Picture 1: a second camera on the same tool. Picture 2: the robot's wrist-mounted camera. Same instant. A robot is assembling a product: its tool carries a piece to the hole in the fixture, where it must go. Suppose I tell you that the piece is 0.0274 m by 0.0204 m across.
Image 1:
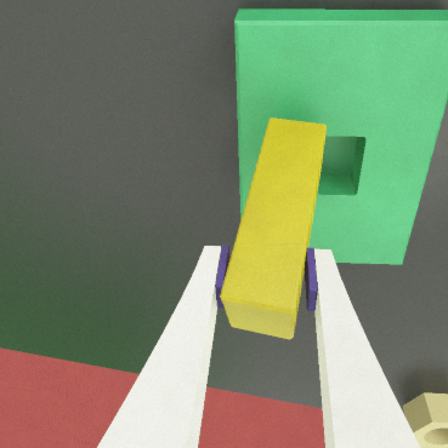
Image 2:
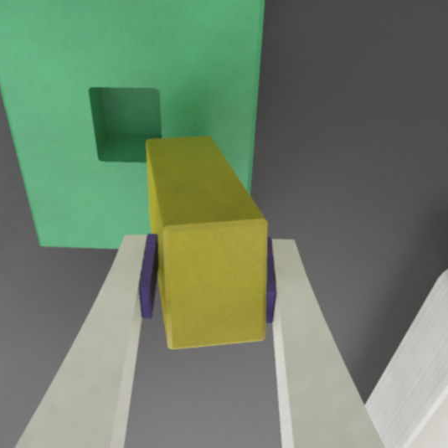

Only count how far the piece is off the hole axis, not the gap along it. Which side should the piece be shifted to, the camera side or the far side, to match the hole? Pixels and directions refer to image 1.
The far side, 17.4 mm.

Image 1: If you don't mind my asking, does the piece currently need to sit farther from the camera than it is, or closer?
farther

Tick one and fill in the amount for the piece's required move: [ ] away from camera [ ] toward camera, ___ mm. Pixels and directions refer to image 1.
Away from camera, 17.4 mm

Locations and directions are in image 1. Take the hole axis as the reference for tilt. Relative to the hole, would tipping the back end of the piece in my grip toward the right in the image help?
Yes

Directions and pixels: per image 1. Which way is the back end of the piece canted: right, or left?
It's canted left.

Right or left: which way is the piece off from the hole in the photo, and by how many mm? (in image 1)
Left, 13.4 mm

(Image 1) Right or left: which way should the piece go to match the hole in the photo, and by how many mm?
Right, 13.4 mm

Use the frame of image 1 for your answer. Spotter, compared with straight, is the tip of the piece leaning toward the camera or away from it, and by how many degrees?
Toward the camera, 19.0°

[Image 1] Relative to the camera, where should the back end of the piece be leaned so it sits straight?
Toward the camera

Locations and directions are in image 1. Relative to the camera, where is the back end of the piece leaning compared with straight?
Away from the camera
